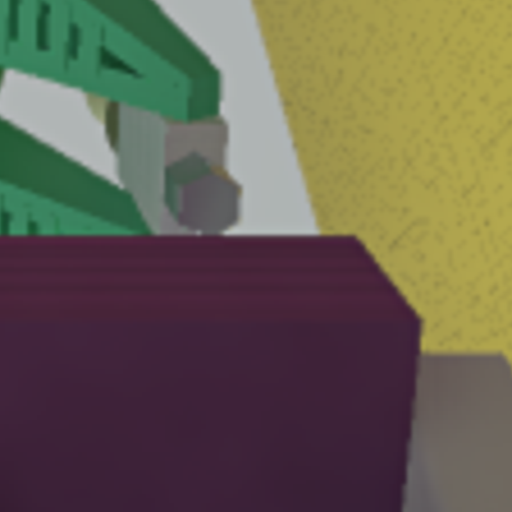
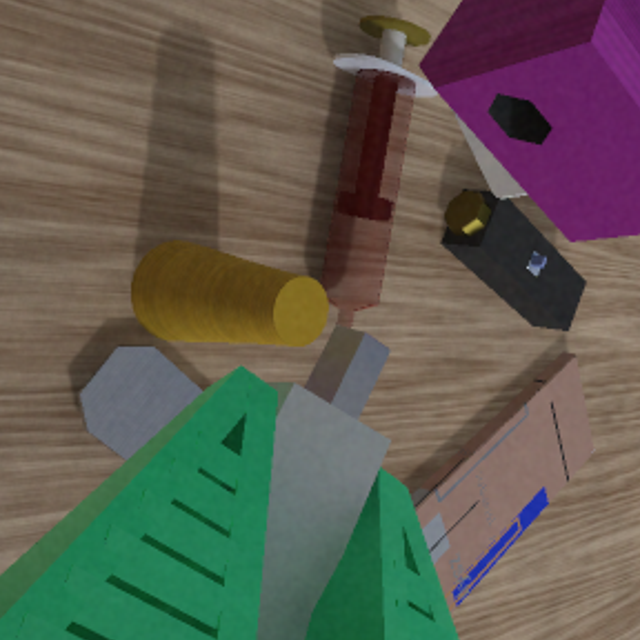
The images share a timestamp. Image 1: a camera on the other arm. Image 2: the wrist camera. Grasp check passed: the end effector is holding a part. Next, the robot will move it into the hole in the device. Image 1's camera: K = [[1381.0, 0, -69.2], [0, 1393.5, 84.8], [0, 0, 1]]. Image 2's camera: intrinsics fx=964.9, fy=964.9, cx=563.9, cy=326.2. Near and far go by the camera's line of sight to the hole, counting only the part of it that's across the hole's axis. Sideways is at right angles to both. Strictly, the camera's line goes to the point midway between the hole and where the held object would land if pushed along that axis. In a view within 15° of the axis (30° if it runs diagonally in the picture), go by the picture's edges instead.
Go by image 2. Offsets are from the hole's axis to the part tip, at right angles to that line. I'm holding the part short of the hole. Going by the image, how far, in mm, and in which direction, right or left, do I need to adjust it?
2.4 mm, right
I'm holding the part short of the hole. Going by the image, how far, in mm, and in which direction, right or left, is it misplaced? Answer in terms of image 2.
2.4 mm, left
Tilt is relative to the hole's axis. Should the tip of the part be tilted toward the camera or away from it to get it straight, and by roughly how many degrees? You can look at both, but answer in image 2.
Away from the camera, 3°
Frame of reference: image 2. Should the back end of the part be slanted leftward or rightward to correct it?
It should be slanted leftward.
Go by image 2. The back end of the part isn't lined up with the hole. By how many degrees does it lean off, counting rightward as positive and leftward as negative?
+5°
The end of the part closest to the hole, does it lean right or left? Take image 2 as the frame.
It leans left.
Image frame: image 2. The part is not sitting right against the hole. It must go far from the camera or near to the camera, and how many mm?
Near to the camera, by 5.9 mm.
